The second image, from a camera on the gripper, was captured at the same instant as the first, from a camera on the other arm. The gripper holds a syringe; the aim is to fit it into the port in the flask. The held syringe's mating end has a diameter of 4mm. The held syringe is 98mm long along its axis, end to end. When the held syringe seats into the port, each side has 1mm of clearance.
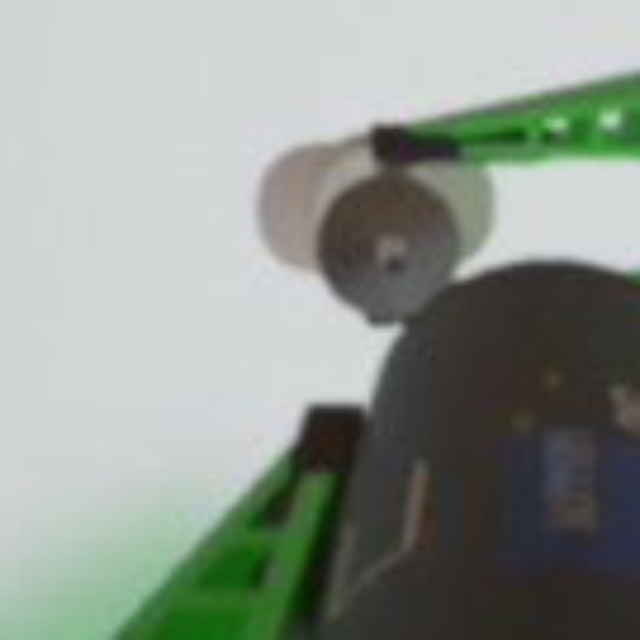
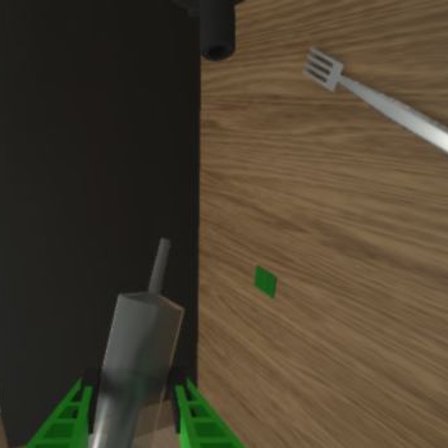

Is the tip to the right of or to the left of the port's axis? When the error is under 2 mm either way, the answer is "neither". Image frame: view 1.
Left

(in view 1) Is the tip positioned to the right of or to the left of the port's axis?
Left

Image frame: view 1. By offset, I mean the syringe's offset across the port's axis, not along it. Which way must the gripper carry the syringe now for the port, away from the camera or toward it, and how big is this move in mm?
Toward the camera, 15.6 mm.

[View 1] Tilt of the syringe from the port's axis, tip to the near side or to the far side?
Near side

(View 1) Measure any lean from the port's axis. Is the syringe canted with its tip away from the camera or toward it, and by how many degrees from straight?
Tip toward the camera, 14°

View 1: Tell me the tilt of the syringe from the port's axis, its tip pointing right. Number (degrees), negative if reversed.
6
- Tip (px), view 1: (394, 265)
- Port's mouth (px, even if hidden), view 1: (549, 326)
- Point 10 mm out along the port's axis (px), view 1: (549, 292)
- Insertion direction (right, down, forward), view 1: [0.00, 0.30, -0.95]
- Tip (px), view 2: (166, 239)
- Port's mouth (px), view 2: (218, 52)
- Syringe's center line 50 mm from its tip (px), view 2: (133, 378)
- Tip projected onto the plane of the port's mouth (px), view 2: (164, 89)
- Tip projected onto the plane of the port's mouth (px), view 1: (353, 427)
